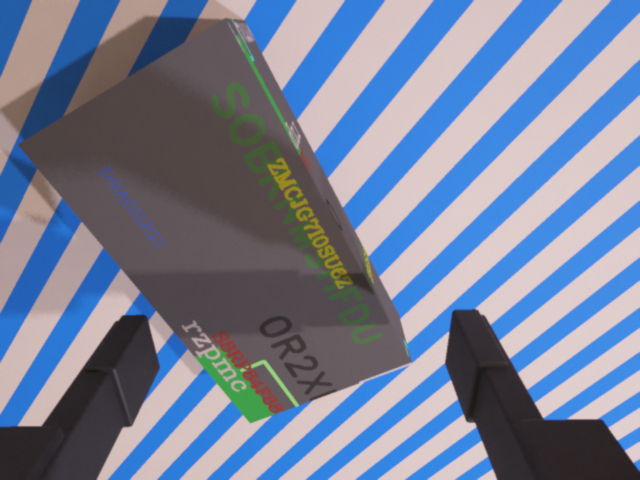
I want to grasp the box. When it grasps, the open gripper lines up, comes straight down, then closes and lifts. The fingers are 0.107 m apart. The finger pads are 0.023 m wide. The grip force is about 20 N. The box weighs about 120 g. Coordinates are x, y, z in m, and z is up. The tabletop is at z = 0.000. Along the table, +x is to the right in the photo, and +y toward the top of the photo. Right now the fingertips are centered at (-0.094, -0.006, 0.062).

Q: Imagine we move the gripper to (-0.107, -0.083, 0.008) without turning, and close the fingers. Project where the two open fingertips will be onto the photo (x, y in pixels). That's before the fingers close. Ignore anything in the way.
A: (190, 386) and (381, 383)

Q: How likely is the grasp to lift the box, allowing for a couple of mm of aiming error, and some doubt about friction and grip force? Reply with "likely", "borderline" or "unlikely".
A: unlikely

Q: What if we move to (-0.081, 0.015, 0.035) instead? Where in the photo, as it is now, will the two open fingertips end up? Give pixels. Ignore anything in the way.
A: (203, 257) and (470, 253)

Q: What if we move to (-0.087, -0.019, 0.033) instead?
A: (199, 322) and (442, 318)
